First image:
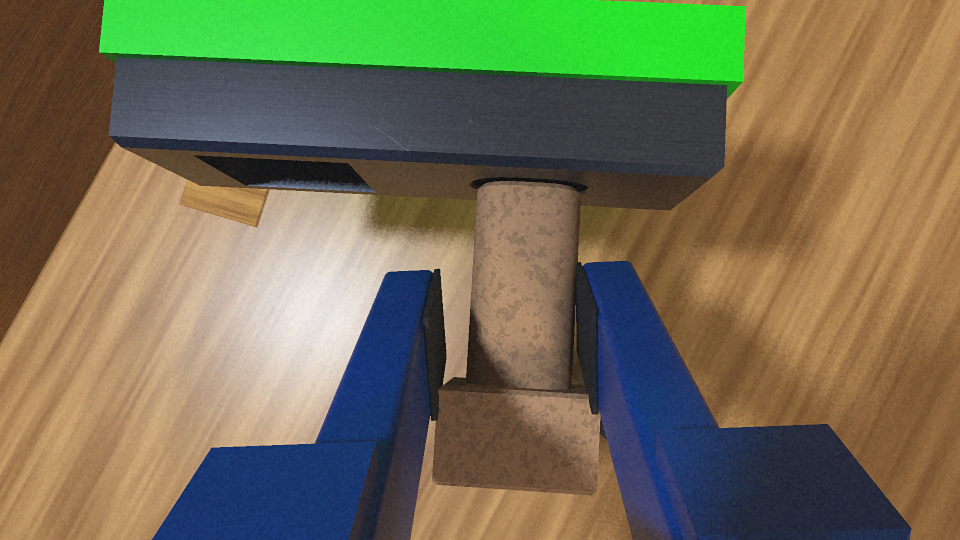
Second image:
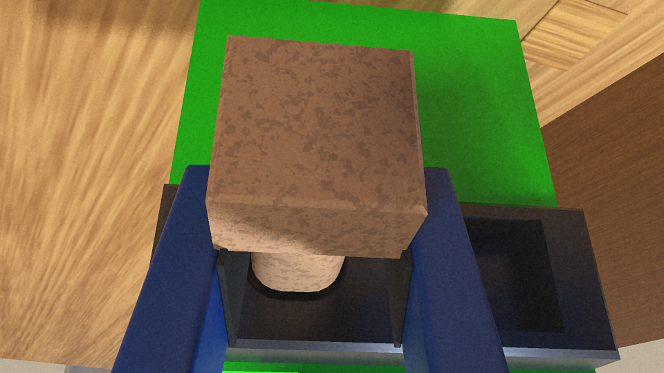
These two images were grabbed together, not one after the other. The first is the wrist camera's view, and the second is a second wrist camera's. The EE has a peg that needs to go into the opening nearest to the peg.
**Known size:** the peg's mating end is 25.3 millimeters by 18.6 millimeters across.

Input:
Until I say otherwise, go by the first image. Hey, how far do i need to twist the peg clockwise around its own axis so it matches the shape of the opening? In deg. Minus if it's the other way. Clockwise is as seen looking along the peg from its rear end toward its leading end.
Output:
0
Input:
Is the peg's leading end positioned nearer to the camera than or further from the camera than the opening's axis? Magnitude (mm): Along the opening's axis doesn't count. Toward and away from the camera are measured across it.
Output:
0.0 mm
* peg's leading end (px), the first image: [529, 188]
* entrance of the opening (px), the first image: [530, 187]
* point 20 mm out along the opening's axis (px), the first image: [525, 269]
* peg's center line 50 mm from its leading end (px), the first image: [518, 394]
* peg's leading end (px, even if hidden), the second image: [296, 261]
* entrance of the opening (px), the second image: [295, 261]
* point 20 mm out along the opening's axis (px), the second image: [300, 232]
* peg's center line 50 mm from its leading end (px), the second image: [311, 171]
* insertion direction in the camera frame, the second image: [-0.12, 0.49, 0.87]
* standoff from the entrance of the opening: 0.2 mm
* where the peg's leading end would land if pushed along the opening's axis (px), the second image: [296, 261]
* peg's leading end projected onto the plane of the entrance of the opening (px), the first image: [529, 187]
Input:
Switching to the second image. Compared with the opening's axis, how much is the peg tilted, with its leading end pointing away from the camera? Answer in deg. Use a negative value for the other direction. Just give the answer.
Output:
0
